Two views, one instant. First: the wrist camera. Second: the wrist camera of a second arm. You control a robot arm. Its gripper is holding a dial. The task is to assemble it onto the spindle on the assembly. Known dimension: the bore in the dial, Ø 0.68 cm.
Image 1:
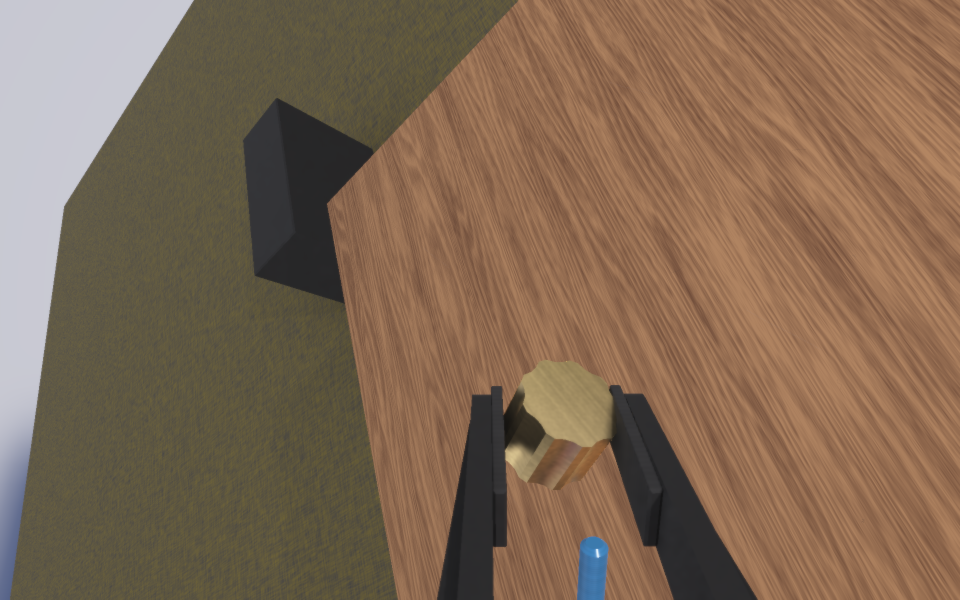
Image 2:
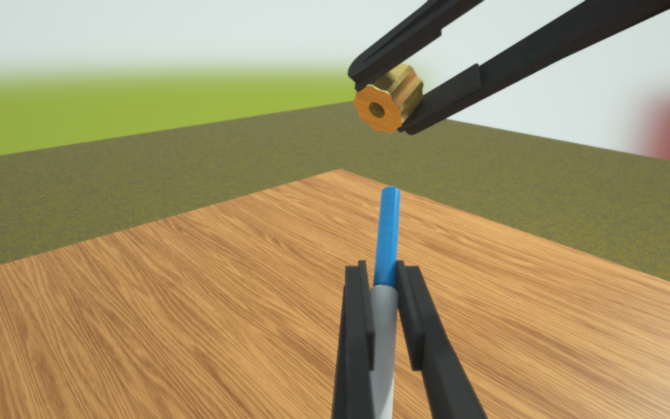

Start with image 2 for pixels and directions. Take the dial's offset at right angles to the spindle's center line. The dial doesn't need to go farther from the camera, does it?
Yes, it does.
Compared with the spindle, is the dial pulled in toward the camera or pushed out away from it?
Pulled in
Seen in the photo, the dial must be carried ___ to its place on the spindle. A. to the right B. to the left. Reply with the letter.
A
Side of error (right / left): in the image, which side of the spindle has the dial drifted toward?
Left
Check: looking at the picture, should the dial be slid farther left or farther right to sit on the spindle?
Farther right
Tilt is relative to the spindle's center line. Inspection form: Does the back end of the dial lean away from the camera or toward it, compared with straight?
The back end leans 1.8° toward the camera.
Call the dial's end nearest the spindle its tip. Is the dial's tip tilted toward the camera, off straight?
No.
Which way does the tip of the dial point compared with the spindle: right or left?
Left
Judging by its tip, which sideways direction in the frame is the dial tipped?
Left
